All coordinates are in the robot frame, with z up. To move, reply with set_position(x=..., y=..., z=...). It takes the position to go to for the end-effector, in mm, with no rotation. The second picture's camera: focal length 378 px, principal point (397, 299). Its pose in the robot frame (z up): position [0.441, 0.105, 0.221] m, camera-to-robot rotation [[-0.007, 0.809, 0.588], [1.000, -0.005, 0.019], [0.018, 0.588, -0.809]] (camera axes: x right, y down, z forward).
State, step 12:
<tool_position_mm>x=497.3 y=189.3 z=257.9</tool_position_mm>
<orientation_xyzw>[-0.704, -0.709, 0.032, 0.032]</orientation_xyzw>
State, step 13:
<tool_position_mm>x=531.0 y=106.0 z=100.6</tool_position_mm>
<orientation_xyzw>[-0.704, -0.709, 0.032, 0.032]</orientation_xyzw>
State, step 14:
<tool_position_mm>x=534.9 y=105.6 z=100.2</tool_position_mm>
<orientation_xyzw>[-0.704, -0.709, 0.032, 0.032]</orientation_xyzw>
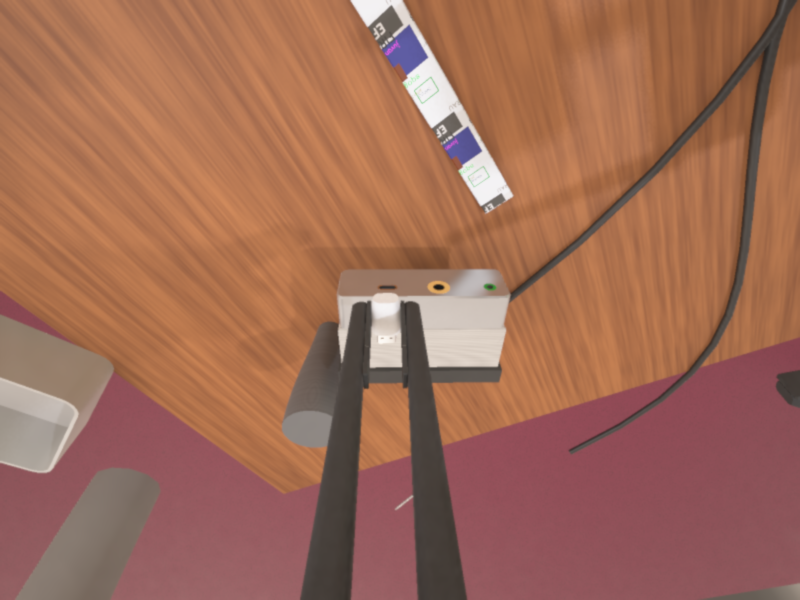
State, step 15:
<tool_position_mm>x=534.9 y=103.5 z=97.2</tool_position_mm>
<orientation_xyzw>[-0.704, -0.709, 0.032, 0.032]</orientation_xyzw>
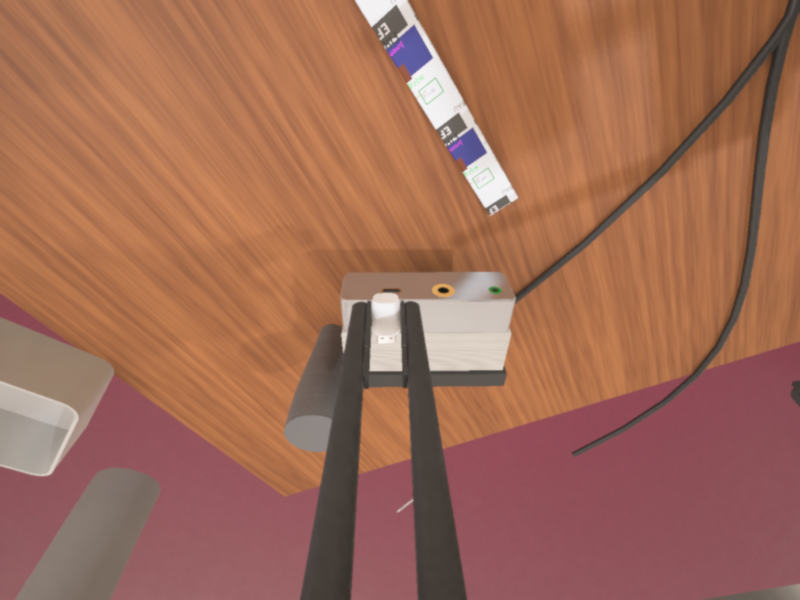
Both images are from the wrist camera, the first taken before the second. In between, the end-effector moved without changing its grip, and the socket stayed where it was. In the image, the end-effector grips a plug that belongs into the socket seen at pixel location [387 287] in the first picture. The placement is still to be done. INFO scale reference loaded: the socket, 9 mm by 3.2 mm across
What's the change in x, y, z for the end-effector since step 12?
x=37.6 y=-85.8 z=-160.7
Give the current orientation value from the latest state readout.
[-0.704, -0.709, 0.032, 0.032]
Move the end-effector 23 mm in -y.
set_position(x=534.9, y=80.5, z=97.2)
